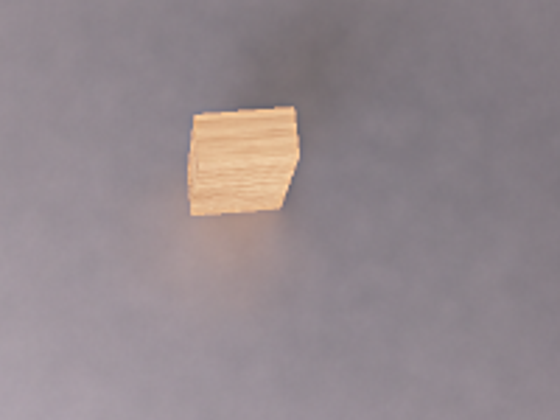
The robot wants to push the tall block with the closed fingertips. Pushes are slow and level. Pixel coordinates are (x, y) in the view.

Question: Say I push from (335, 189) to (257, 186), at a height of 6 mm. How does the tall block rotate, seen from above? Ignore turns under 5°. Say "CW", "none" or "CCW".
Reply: none

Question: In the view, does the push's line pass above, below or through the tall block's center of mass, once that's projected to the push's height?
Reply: Through it

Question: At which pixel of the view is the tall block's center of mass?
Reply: (239, 164)
